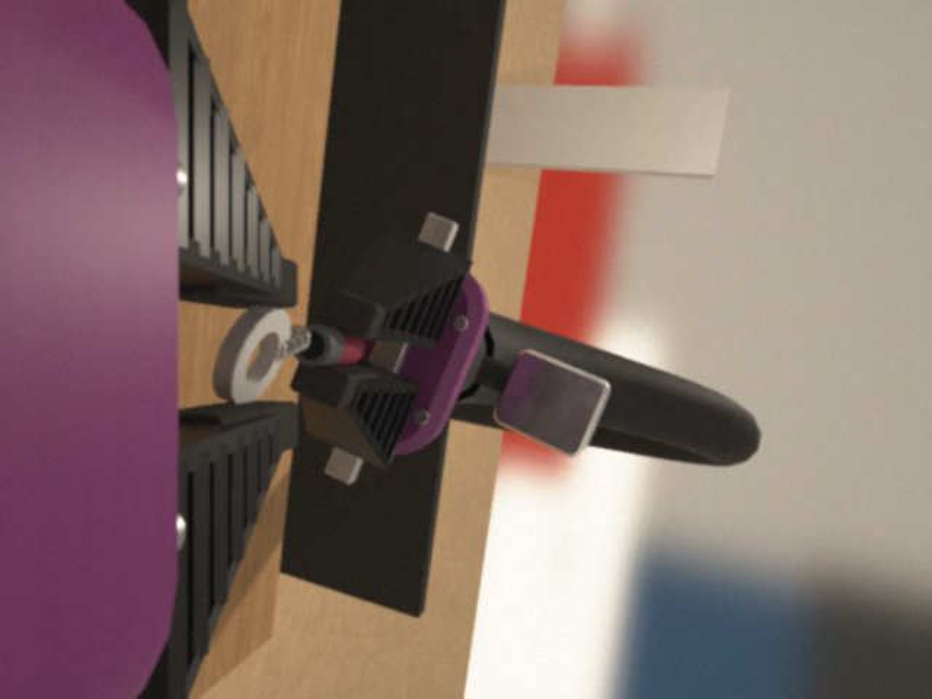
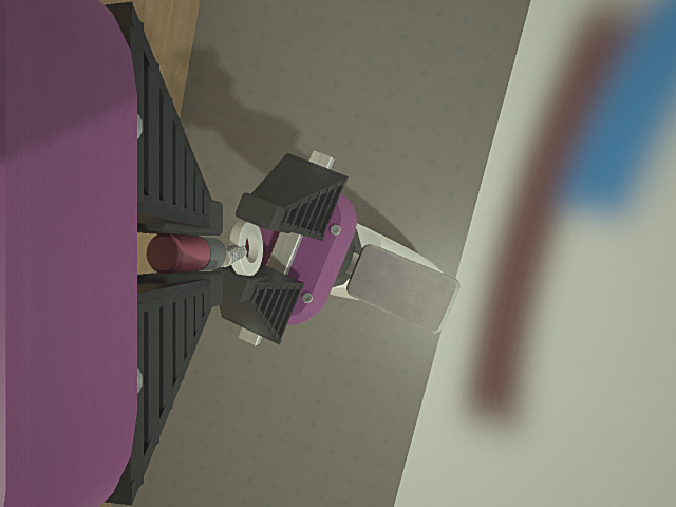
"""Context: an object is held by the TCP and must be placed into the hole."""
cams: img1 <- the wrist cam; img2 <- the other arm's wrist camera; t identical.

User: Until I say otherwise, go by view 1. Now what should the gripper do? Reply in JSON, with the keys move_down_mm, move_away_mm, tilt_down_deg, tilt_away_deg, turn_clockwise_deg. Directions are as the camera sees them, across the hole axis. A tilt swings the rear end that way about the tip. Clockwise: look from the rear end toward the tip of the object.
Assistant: {"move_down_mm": 1.5, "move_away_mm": 0.4, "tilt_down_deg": -12, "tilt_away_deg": 0, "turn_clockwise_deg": 0}
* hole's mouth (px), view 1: [311, 345]
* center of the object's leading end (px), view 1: [298, 337]
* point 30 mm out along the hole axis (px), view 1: [239, 342]
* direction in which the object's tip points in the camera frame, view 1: [0.17, -0.20, 0.97]
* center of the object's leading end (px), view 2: [222, 258]
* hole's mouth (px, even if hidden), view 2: [211, 253]
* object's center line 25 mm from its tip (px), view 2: [255, 244]
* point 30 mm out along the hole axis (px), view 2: [250, 253]
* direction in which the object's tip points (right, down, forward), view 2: [-0.23, 0.20, -0.95]
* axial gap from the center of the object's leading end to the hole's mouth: 7.6 mm
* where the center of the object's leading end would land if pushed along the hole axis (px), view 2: [210, 258]
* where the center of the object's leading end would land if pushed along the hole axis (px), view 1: [313, 338]
